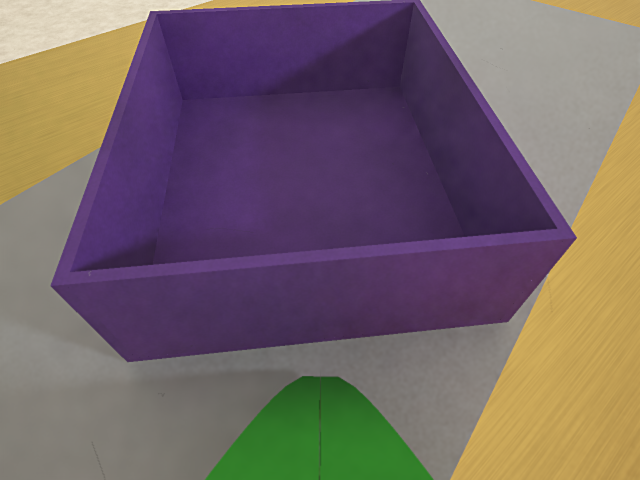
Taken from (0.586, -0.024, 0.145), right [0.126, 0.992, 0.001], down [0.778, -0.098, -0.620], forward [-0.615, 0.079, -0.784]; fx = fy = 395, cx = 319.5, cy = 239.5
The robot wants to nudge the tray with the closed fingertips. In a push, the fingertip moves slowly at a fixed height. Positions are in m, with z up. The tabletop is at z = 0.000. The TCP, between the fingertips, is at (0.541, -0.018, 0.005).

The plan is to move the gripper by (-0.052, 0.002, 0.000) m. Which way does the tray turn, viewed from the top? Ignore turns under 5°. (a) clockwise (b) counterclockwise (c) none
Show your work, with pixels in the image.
The push goes from (320, 387) to (308, 266).
In the image, it goes mostly up.
The center of mass is at (303, 158). Projected to the push's height, it's at (304, 179).
The push's line passes through the center of mass.
Pushing up, through the center of mass, slides it with almost no turn.
Answer: c
